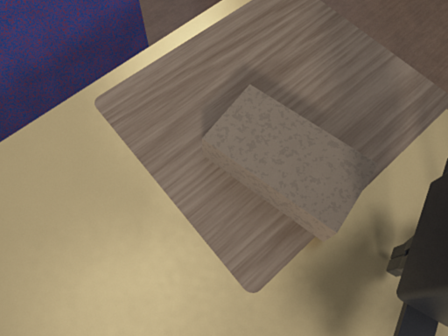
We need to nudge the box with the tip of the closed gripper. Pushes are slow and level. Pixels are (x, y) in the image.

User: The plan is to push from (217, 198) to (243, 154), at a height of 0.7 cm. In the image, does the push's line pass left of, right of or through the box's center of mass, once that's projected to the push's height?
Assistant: Left of it

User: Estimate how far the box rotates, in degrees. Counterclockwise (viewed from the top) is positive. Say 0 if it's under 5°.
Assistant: -22
